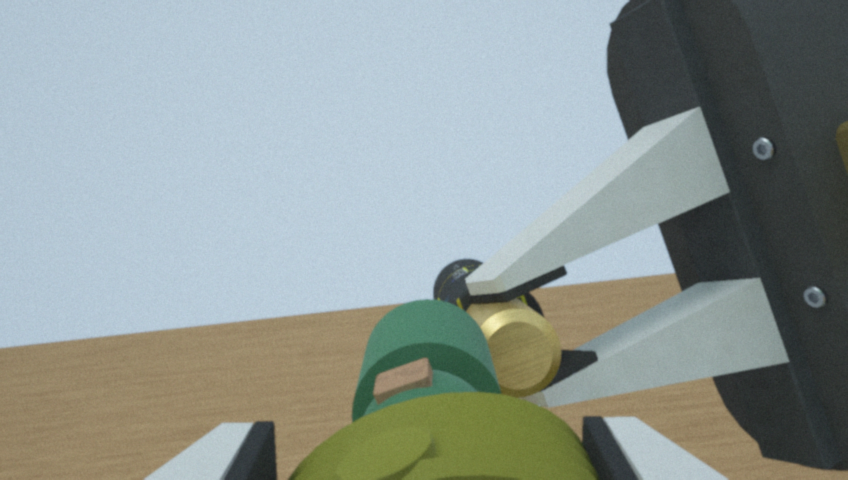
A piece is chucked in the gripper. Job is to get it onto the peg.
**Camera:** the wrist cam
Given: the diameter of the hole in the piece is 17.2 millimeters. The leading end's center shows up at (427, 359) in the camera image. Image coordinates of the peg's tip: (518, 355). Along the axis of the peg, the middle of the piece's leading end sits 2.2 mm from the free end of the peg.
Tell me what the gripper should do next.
Tilt the piece's back end 7.9° up in the image, pivoting on its leading end. Shift the piece 16.2 mm right. Then guide it straight on.
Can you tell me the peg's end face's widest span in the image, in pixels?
68 px
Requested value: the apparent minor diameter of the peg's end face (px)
67 px
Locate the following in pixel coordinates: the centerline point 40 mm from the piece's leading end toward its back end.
(429, 470)
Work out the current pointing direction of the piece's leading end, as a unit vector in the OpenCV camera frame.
[0.00, -0.17, 0.99]
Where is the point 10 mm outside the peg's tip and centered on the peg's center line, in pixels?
(527, 367)
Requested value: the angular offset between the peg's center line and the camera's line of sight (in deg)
14.0°
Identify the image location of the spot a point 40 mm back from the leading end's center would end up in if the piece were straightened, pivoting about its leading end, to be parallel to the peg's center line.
(438, 425)
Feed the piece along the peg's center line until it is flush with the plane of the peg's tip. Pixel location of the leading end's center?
(426, 356)
